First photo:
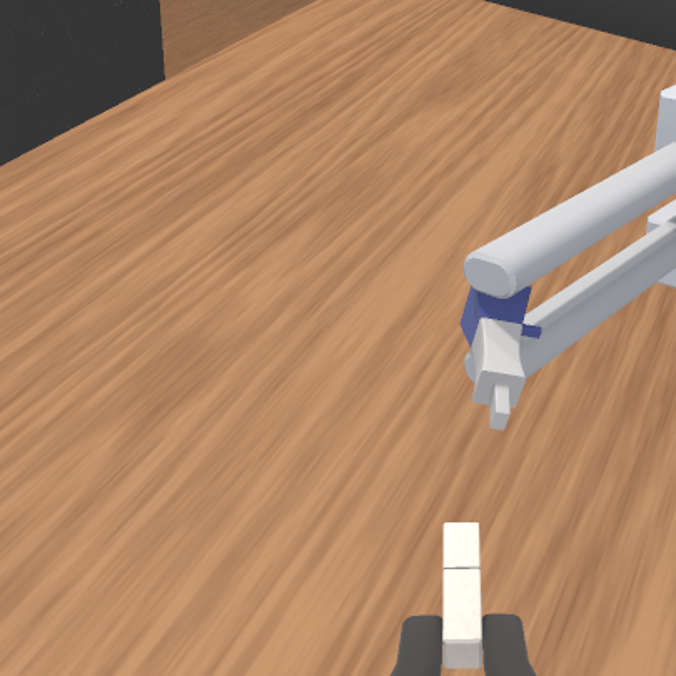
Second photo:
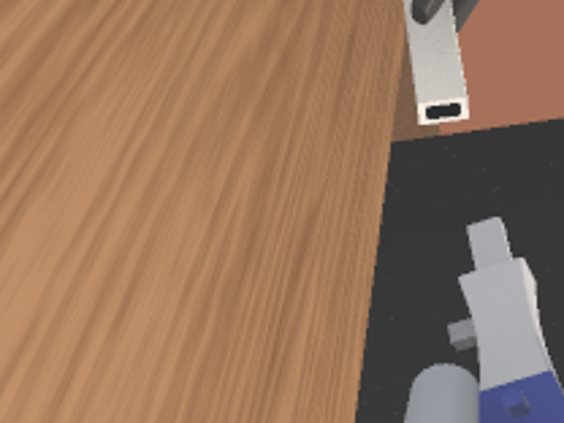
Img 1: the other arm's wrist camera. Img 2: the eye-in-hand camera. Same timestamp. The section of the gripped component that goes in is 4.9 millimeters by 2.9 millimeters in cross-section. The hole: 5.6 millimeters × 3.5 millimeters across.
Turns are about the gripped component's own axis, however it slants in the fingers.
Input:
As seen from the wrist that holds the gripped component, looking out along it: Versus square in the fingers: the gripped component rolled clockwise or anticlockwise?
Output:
anticlockwise

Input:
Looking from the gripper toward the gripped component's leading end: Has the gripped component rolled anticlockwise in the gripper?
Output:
yes
